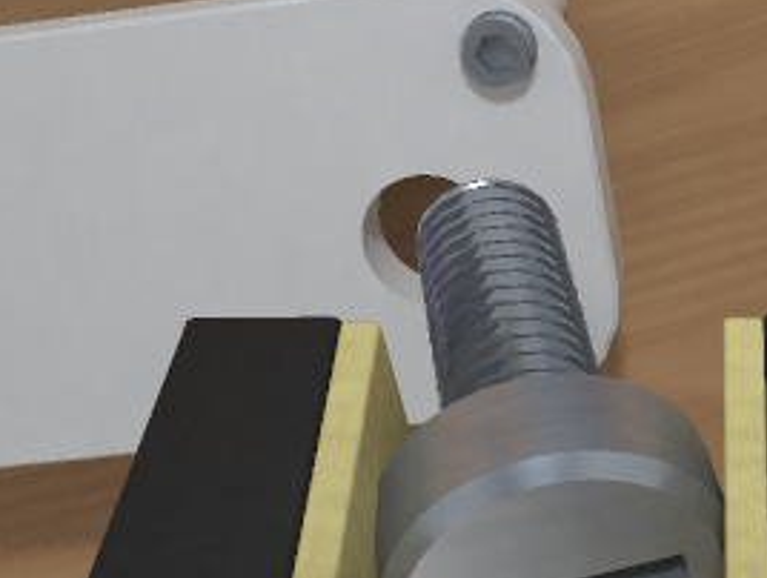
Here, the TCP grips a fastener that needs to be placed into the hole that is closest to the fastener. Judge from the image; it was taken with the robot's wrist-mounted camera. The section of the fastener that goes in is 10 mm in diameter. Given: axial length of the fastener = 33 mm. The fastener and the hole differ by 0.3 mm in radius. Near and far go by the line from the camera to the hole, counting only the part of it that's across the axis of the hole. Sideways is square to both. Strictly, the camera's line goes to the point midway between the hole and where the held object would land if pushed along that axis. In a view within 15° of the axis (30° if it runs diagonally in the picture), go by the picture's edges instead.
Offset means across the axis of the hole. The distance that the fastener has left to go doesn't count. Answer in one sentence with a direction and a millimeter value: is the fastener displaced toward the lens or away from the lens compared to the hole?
It is displaced 7.5 mm toward the lens.
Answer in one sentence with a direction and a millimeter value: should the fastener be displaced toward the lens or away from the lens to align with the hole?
It should be displaced 7.5 mm away from the lens.
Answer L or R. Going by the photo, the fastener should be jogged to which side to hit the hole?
L
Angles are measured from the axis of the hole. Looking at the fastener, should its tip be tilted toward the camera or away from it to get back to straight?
away
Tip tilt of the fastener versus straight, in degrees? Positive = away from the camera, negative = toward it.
-5°
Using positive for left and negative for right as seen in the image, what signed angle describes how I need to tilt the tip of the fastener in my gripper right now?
-22°
